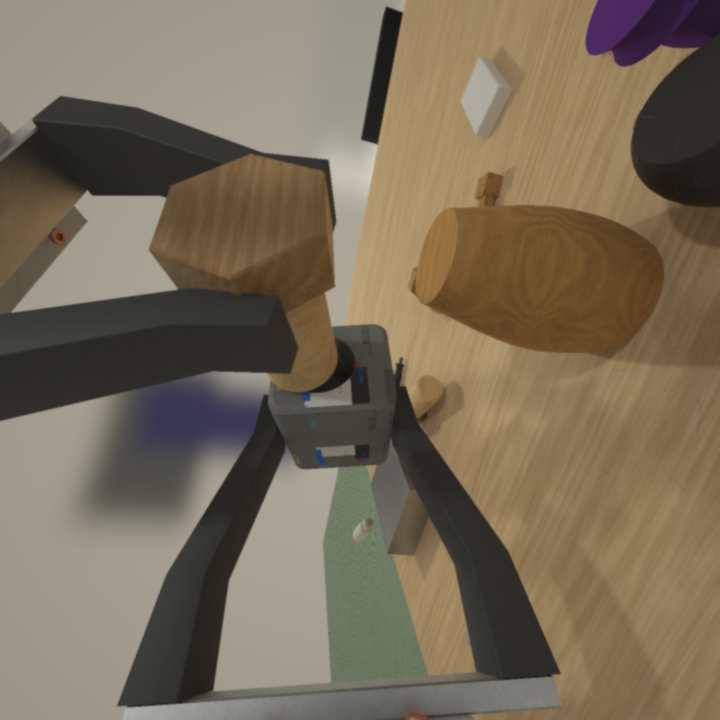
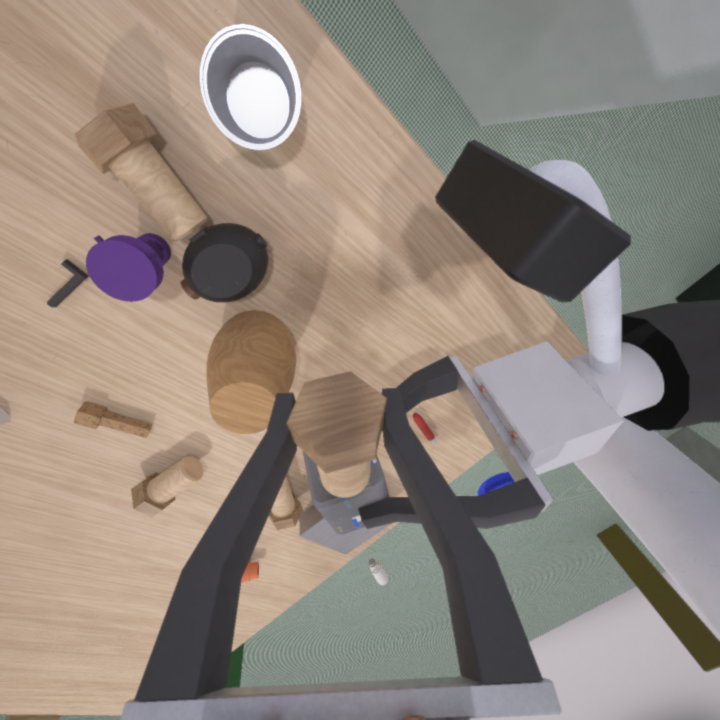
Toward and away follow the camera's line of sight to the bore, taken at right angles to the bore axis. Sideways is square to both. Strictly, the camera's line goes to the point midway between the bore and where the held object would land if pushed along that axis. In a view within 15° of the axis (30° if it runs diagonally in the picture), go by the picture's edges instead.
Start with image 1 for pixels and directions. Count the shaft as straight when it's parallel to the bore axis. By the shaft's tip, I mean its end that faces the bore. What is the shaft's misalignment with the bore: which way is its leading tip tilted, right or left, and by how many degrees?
Right, 4 degrees

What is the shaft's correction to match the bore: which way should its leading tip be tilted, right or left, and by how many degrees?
Left, 4 degrees

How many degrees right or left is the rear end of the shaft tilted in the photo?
4° left.

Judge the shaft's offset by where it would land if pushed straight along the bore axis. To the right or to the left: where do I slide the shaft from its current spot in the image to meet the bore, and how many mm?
To the right, 6 mm

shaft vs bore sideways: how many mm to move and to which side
6 mm, right

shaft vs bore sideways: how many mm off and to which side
6 mm, left

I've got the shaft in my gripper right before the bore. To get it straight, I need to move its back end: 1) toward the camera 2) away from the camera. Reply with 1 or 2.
2
